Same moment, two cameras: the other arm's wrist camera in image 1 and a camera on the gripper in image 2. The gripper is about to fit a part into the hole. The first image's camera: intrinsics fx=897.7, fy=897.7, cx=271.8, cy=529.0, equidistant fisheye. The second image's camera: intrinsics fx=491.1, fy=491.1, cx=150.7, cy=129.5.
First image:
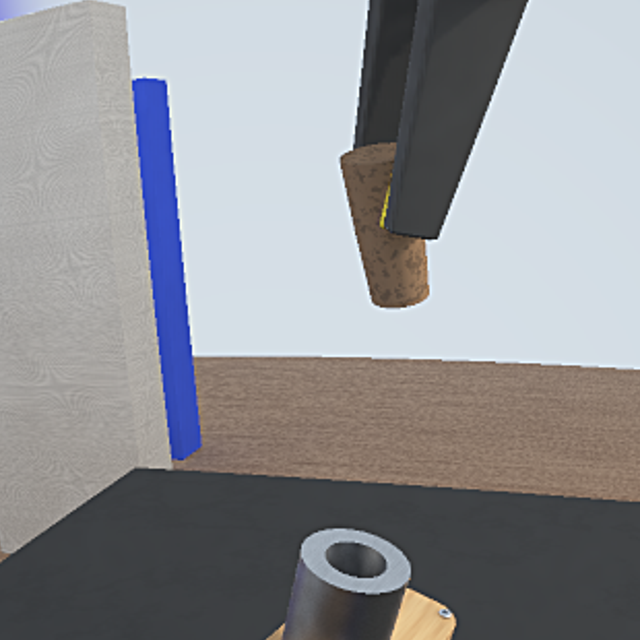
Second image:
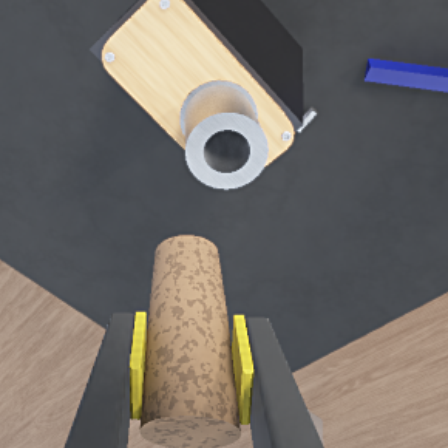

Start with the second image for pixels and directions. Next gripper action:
Swing the part's tail end 3 degrees right and 22 degrees to the near side, pivoting on its tip. Shift the part 15.5 mm right and 4.7 mm to the far side. Then push it straight in.
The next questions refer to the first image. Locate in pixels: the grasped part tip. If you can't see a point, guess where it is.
(400,295)
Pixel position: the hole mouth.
(356,559)
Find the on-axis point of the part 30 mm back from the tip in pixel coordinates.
(382,184)
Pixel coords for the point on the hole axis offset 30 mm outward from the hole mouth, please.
(380,463)
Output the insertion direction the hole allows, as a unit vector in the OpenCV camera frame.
[-0.16, 0.84, 0.52]
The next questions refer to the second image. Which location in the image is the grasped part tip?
(186,254)
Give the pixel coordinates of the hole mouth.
(226,151)
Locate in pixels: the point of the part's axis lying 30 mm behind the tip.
(189,387)
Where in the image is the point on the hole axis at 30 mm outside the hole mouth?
(235,188)
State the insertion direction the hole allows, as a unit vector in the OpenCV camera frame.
[0.05, -0.34, 0.94]
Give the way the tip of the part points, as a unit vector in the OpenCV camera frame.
[0.04, -0.67, 0.75]
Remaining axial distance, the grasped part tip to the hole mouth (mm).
69.8 mm
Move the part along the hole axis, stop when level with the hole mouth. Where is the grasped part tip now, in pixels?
(183,145)
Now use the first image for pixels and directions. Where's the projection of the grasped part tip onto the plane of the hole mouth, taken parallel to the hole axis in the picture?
(345,527)
